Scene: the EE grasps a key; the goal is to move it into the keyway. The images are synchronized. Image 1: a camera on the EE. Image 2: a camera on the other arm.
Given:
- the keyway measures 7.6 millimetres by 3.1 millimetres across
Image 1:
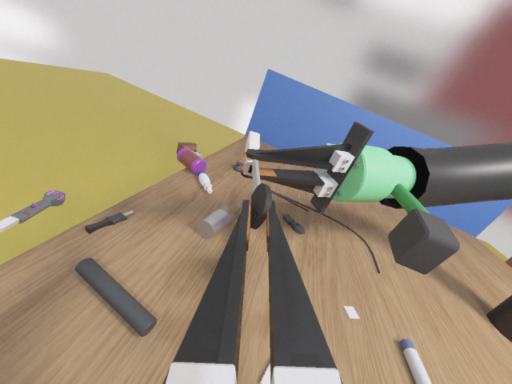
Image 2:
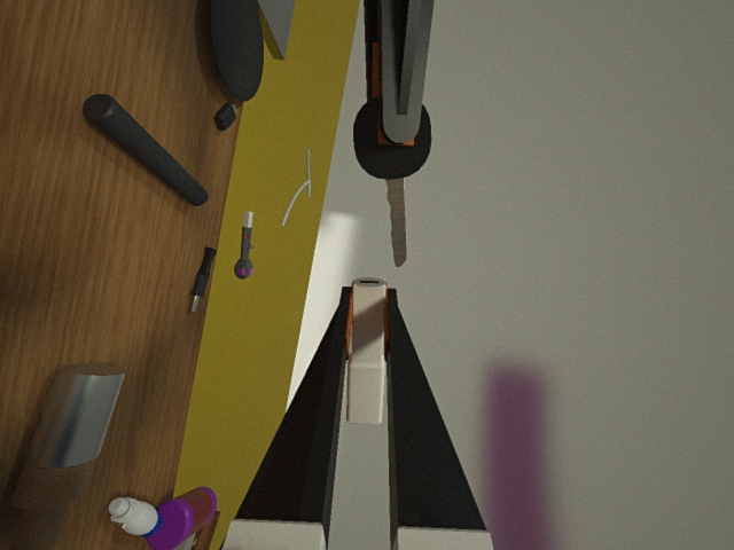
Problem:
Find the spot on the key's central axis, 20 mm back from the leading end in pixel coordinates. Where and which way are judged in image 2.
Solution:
(395, 215)
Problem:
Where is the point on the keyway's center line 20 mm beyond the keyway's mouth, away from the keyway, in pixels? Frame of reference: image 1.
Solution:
(249, 182)
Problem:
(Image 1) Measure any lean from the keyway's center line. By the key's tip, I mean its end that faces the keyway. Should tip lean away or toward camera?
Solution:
away
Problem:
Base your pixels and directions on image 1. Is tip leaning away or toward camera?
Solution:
toward
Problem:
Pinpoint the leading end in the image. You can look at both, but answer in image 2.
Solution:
(398, 265)
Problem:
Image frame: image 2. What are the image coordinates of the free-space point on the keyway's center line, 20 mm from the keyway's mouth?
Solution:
(371, 232)
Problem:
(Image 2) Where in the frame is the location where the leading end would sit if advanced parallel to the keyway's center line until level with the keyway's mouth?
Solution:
(397, 283)
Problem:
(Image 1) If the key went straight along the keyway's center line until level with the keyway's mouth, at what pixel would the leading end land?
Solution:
(254, 156)
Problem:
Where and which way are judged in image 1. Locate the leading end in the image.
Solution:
(254, 161)
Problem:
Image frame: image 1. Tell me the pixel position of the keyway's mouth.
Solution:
(250, 169)
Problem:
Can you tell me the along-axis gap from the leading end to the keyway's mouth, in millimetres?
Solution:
7.3
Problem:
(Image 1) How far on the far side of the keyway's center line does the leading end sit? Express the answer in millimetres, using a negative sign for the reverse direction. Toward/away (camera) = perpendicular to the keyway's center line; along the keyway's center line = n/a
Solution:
-11.0
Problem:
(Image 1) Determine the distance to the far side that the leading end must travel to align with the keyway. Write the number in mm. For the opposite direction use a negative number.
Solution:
11.0
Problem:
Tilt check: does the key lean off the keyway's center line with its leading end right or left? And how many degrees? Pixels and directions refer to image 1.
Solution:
4.4° left
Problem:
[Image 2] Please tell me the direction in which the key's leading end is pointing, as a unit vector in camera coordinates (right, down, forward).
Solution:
[0.09, 0.92, 0.37]
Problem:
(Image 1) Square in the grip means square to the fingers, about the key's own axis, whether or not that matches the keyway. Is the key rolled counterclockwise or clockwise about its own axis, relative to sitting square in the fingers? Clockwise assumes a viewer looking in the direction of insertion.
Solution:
Clockwise
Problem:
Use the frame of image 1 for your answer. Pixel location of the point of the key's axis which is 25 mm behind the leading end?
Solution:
(256, 182)
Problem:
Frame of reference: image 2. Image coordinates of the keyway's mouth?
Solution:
(369, 282)
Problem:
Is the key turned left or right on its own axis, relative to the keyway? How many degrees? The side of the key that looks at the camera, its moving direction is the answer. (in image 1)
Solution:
Unclear from this view: probably between 6.0° right and 33.0° right. I'd look again from closer, or from another side.
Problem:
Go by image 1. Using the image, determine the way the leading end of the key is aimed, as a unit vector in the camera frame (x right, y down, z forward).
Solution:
[-0.05, -0.69, 0.72]
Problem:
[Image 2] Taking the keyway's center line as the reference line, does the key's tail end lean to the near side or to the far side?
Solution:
Near side
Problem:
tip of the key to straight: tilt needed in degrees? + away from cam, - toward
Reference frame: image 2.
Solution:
-6.4°
